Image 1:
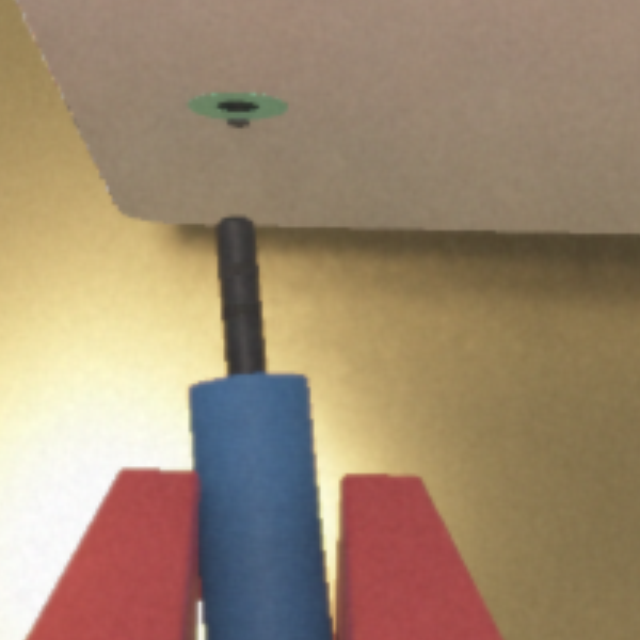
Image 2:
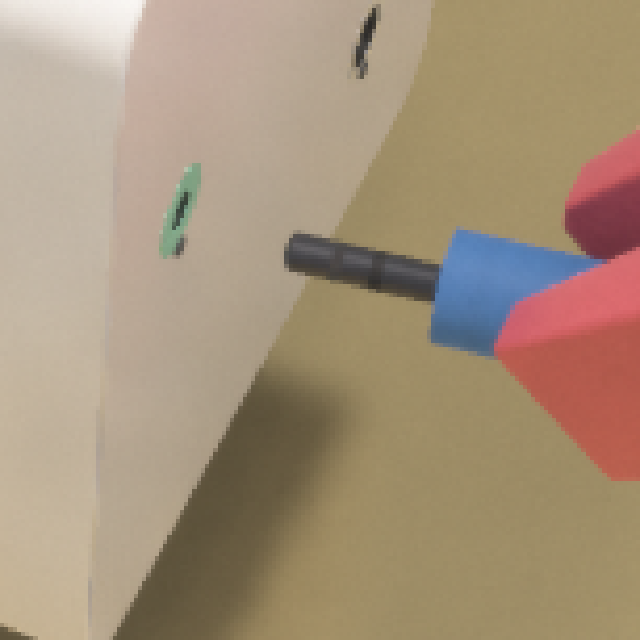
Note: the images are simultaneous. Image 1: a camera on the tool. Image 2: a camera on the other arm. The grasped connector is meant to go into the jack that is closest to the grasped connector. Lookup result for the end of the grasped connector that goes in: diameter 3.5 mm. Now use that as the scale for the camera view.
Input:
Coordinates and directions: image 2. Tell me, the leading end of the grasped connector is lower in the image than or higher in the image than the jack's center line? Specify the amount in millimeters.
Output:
lower, 0.1 mm
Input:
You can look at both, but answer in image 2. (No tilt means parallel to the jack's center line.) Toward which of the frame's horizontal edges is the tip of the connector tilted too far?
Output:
Toward the bottom edge
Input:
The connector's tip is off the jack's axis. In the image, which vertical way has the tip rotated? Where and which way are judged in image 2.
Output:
Down
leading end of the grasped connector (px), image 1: (234,219)
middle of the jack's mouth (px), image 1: (237,106)
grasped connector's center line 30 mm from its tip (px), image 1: (264,589)
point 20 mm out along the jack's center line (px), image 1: (231,334)
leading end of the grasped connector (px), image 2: (287,250)
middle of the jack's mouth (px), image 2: (180,210)
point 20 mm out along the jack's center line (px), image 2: (393,286)
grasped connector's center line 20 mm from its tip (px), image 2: (513,301)
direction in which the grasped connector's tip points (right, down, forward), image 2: [-0.95, -0.23, 0.23]
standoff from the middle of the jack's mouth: 10.2 mm
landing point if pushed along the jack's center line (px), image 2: (180,211)
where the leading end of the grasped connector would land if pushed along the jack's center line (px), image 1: (237,106)
